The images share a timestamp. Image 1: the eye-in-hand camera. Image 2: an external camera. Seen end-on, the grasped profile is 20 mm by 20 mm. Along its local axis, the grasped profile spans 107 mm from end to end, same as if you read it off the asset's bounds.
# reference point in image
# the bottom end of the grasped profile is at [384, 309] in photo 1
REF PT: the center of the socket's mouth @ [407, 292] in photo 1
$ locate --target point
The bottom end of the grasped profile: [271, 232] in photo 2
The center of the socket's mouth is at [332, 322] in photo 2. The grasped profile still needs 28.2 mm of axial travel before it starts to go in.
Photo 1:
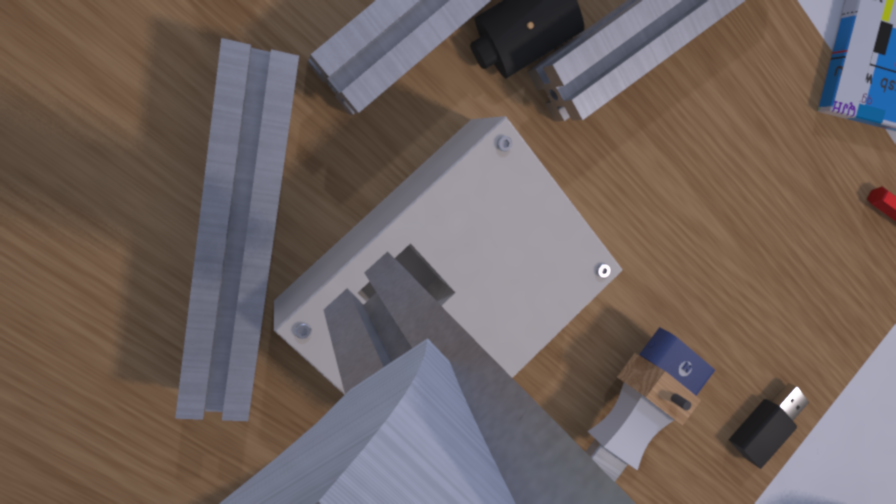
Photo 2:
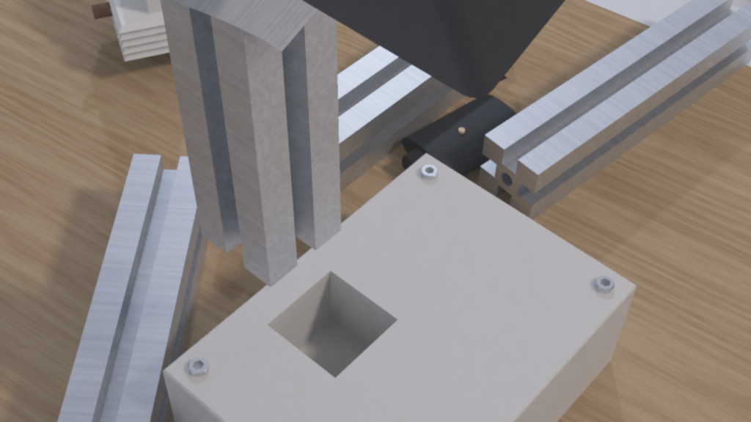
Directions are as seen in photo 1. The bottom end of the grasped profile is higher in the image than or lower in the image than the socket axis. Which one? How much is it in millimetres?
Higher, 4.0 mm

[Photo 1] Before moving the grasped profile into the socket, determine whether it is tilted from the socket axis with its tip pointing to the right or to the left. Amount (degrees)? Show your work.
Tip at [384, 309]
20 mm back along its center line: [400, 336]
If it were straight, that would be at [401, 336]
The difference has a component of 1.0 px to the left
At about 4.81 px/mm, that's 1.0 / 4.81 = 0.2 mm
Its rear end leans asin(0.2 / 20) = 1° that way, so its tip points to the right
=> Right, 1°

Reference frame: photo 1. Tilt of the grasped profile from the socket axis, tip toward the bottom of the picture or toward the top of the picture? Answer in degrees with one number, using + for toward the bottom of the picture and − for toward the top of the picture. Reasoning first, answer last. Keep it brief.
Tip at [384, 309]
20 mm back along its center line: [400, 336]
If it were straight, that would be at [401, 336]
The difference has a component of 0.8 px toward the top of the picture
At about 4.64 px/mm, that's 0.8 / 4.64 = 0.2 mm
Its rear end leans asin(0.2 / 20) = 1° that way, so its tip points toward the bottom of the picture
=> 1

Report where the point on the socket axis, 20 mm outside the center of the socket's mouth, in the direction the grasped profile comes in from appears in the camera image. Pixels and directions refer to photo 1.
[424, 312]

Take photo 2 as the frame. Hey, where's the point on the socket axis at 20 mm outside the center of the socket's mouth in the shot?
[331, 266]

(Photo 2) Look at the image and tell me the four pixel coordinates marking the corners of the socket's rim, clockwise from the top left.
[267, 324], [330, 270], [397, 319], [335, 378]

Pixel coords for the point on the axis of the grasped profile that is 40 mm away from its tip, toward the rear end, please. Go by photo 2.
[256, 84]

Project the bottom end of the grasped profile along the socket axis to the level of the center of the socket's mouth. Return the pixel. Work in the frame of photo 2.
[278, 313]

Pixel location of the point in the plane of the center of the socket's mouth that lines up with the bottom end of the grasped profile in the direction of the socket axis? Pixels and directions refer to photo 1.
[366, 282]
